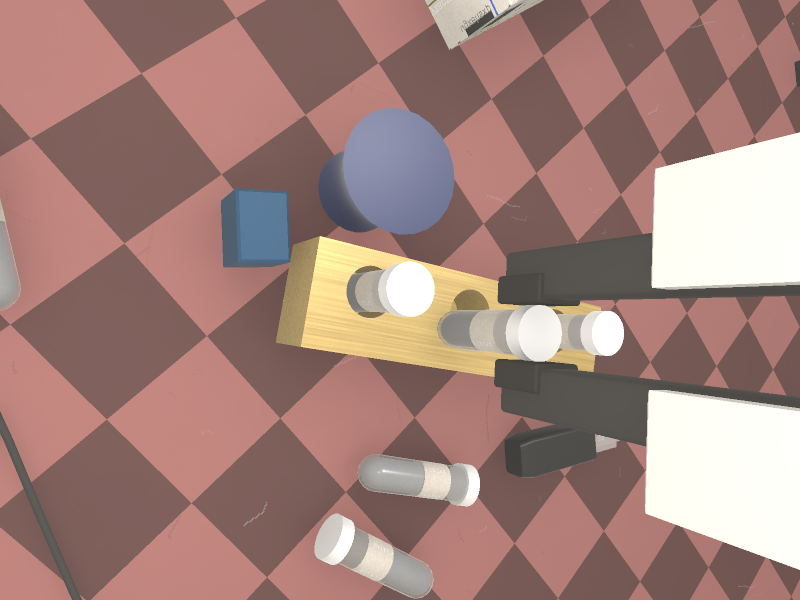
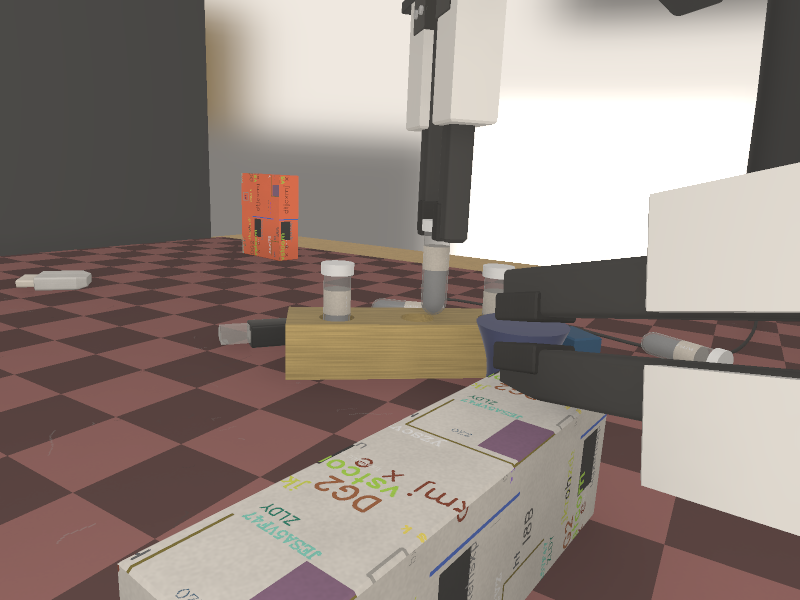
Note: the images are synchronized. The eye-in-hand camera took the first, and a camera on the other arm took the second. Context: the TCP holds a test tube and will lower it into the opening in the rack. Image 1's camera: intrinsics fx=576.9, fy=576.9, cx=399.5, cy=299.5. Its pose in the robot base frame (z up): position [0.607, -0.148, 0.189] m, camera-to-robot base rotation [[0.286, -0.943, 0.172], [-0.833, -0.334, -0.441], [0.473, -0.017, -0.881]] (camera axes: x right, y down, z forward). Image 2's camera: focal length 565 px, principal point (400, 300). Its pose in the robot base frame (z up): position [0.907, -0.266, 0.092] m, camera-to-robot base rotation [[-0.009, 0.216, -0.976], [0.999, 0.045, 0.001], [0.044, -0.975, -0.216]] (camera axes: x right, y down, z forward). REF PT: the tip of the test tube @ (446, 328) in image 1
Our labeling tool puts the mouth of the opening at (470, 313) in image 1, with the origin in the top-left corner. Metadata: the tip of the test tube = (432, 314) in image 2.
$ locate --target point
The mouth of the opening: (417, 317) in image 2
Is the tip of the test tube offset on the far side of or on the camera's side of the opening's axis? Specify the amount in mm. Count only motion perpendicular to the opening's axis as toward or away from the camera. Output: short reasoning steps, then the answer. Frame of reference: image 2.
Image 2: tip at (432, 314), opening at (417, 317)
Image 1: tip at (446, 328), opening at (470, 313)
Let g be the gap along the axis, d the offset away from image 2's camera, and s the offset to the right in image 2
s ≈ 7.4 mm
In image 2 it looks 2.2 mm out along the axis: 0.97 g + 0.24 d = 2.2
In image 1 it looks 5.2 mm across the axis (down is positive): 0.93 d - 0.36 s = 5.2
Solving: g = 0.2 mm, d = 8.5 mm
Answer: Far side, 8.5 mm
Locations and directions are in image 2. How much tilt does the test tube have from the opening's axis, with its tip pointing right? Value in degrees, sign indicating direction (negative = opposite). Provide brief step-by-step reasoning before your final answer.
Tip at (432, 314)
30 mm back along its center line: (436, 253)
If it were straight, that would be at (436, 253)
The difference has a component of 0.0 px left
At about 2.08 px/mm, that's 0.0 / 2.08 = 0.0 mm
Its rear end leans asin(0.0 / 30) = 0° that way
Answer: 0
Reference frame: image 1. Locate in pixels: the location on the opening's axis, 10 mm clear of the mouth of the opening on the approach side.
(488, 313)
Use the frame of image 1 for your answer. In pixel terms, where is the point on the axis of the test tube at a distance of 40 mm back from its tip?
(525, 332)
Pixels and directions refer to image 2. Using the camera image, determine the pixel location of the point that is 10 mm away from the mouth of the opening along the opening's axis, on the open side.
(418, 297)
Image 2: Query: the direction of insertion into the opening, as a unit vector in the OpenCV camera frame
[-0.04, 0.98, 0.22]
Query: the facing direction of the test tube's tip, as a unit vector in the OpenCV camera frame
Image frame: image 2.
[-0.04, 0.98, 0.22]
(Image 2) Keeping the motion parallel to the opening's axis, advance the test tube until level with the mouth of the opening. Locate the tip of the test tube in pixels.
(432, 314)
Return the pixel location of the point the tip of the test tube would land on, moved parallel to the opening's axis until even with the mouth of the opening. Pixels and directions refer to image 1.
(445, 328)
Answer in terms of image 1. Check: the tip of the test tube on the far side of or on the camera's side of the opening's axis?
Camera's side
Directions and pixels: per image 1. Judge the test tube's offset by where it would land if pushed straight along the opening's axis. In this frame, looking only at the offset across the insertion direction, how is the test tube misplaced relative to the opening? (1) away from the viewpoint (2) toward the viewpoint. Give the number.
2
